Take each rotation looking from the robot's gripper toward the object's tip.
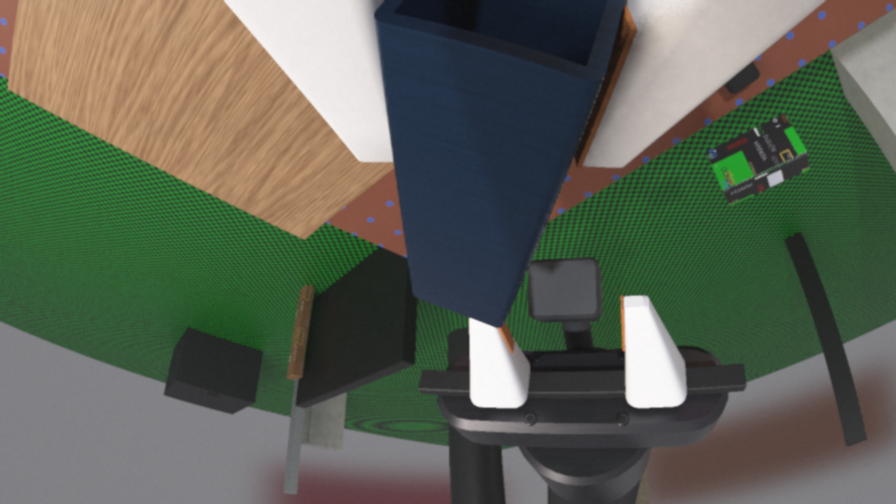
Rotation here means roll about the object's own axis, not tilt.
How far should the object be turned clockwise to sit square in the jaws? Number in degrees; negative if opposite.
-22
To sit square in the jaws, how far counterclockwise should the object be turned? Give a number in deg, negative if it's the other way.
+22
